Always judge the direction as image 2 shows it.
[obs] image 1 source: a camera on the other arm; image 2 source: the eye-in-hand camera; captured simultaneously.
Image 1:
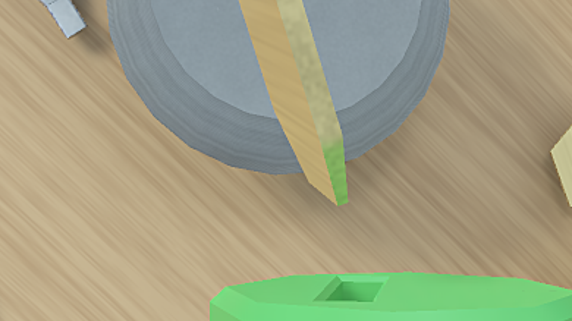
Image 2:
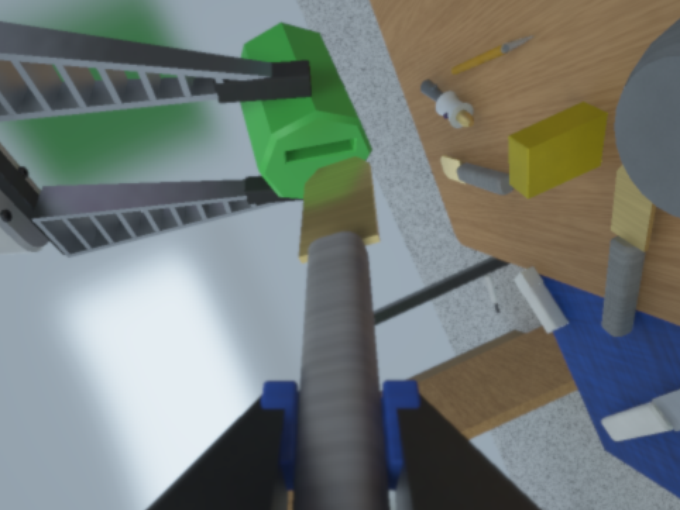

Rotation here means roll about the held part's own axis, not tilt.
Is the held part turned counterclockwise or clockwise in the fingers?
counterclockwise
